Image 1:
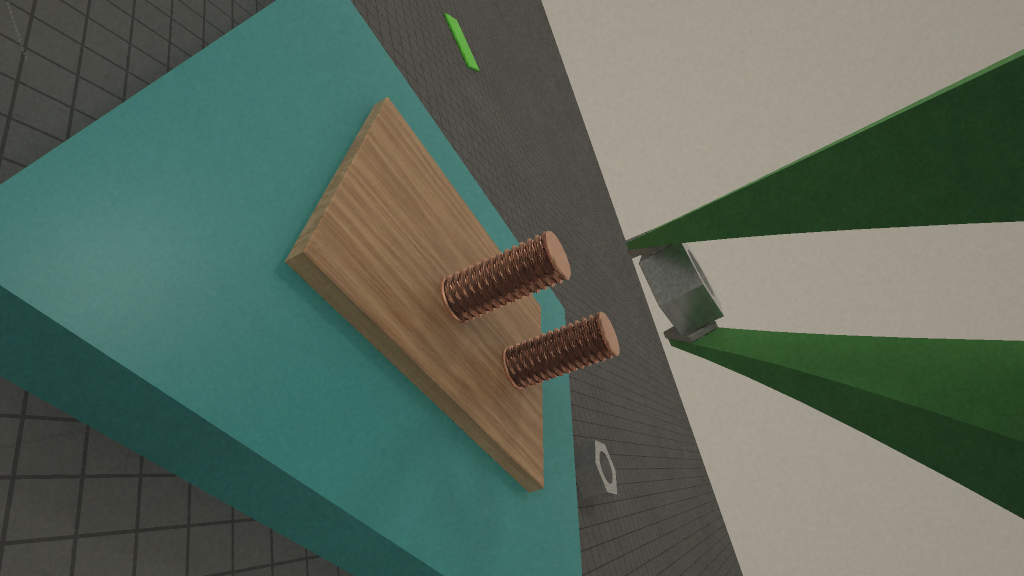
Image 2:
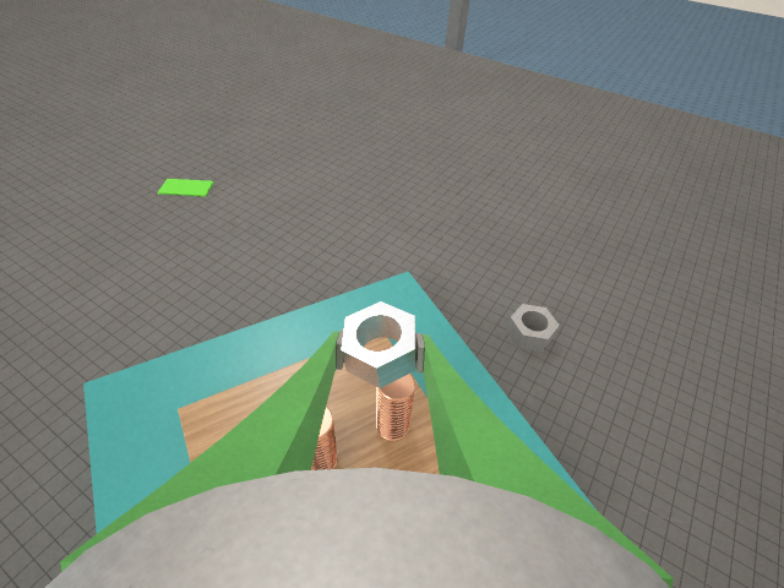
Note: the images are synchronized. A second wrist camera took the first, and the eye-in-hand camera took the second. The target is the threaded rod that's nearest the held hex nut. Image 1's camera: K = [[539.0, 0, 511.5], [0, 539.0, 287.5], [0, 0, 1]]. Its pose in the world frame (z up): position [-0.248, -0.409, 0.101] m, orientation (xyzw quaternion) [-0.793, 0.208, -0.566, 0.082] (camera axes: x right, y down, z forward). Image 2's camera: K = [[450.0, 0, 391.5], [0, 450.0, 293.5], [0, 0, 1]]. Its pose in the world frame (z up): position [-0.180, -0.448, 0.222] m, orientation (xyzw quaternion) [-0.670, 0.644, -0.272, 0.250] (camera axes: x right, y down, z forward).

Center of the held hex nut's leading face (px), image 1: (660, 293)
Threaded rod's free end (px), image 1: (610, 333)
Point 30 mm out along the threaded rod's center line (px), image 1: (701, 300)
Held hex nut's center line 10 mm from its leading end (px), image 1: (690, 278)
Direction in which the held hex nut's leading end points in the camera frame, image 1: [-0.81, 0.46, 0.37]
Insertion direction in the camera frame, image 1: [-0.86, 0.37, 0.35]
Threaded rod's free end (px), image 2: (396, 383)
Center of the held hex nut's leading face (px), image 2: (382, 354)
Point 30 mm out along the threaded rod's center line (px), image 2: (400, 338)
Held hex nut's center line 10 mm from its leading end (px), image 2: (379, 338)
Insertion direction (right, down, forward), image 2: [-0.04, 0.69, 0.73]
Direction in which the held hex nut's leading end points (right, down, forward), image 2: [0.07, 0.67, 0.74]
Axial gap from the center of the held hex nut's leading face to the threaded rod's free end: 19.6 mm
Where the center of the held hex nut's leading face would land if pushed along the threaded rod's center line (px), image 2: (380, 382)
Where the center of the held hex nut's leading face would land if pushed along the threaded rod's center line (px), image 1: (602, 315)
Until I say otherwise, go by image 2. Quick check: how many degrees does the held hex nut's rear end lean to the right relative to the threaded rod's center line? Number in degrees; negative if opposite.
-6.5
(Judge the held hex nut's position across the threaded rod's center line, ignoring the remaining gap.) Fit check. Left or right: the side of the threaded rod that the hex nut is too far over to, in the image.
Left
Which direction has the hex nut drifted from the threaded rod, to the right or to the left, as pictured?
It has drifted to the left.
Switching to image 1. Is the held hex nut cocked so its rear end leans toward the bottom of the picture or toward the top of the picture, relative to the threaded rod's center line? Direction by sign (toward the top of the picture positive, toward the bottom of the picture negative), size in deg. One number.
6.1
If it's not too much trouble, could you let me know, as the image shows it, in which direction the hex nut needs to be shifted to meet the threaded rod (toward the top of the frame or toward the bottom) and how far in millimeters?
Toward the bottom of the frame, 6.2 mm
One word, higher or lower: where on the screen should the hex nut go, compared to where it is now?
lower
